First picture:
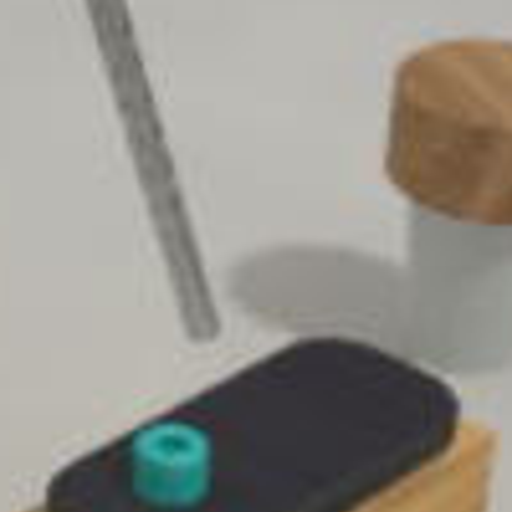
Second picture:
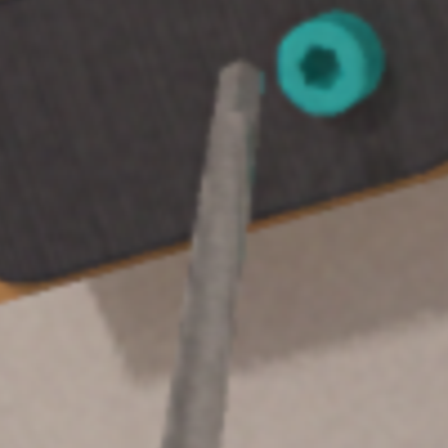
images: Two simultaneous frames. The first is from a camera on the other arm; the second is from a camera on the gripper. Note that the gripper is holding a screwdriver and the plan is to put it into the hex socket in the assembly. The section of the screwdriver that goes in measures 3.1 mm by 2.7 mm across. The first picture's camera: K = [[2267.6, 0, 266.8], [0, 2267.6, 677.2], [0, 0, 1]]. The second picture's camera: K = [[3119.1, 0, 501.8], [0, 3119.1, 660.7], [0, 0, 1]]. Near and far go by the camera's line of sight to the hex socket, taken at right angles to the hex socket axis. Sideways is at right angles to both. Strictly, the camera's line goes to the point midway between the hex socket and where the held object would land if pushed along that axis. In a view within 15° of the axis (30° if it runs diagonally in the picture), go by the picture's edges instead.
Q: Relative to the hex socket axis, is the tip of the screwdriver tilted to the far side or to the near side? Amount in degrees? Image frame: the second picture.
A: Far side, 9°
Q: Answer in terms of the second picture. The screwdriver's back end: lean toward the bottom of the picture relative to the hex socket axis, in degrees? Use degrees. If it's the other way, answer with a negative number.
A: +16
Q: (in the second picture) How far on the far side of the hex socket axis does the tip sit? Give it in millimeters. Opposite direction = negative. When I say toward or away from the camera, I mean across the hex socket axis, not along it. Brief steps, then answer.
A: The second picture: tip at (241, 80), hex socket at (319, 69)
The first picture: tip at (204, 334), hex socket at (172, 441)
Let g be the gap along the axis, d the offset away from the second picture's camera, and s the offset downward in the second picture
s ≈ -1.9 mm
In the second picture it looks 4.9 mm out along the axis: 0.34 g + 0.94 d + 0.01 s = 4.9
In the first picture it looks 9.5 mm out along the axis: 0.85 g + 0.46 d + 0.25 s = 9.5
Solving: g = 11.1 mm, d = 1.2 mm
Answer: +1.2
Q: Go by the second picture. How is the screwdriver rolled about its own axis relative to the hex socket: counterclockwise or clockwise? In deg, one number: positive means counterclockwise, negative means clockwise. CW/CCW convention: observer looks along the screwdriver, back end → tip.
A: -21
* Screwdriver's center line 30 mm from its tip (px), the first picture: (108, 11)
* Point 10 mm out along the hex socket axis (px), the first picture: (178, 344)
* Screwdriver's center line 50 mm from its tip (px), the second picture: (197, 402)
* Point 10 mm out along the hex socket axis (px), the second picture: (274, 94)
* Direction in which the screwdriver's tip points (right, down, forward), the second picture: [-0.03, -0.50, 0.86]
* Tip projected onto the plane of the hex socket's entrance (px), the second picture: (291, 53)
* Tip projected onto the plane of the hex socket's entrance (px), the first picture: (197, 442)
